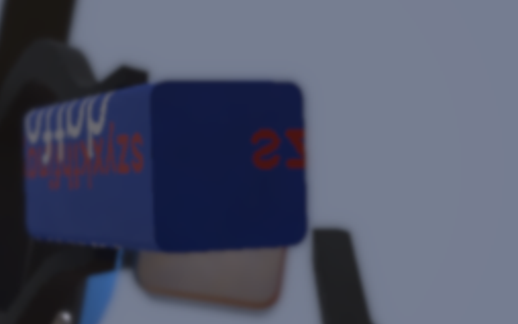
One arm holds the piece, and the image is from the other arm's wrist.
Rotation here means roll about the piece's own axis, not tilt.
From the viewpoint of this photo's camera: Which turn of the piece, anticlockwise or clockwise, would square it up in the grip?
clockwise
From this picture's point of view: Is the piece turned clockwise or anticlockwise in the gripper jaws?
anticlockwise
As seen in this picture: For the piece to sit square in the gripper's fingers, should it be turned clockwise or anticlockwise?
clockwise
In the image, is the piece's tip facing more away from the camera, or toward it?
toward
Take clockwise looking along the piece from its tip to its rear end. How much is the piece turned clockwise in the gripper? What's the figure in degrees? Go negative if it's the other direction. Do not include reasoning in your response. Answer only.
-14.4
